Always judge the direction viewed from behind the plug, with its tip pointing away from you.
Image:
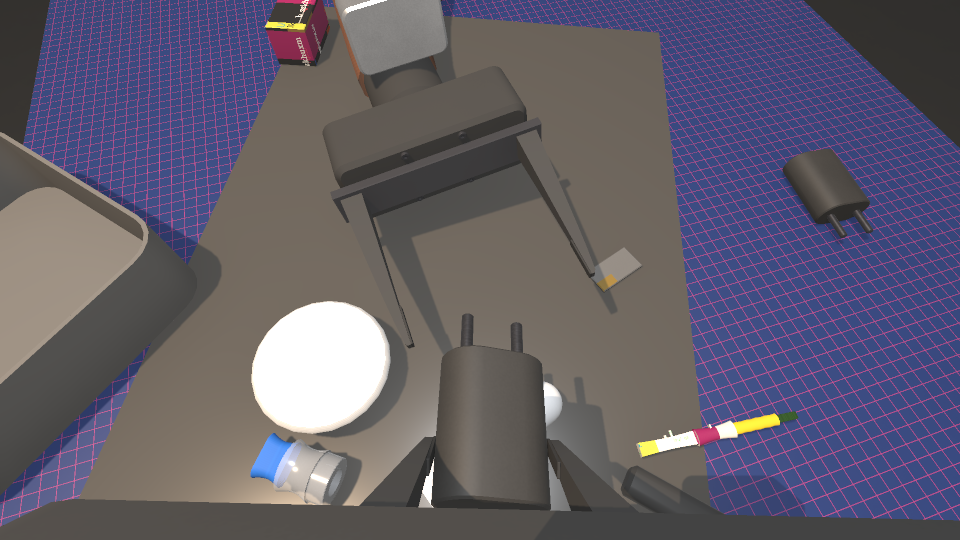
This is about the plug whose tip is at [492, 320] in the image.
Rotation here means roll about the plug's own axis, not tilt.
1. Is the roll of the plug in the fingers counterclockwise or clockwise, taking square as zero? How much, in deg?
Clockwise, 17 degrees

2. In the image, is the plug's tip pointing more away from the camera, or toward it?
Away

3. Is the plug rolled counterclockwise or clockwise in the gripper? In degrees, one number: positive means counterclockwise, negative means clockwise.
-17
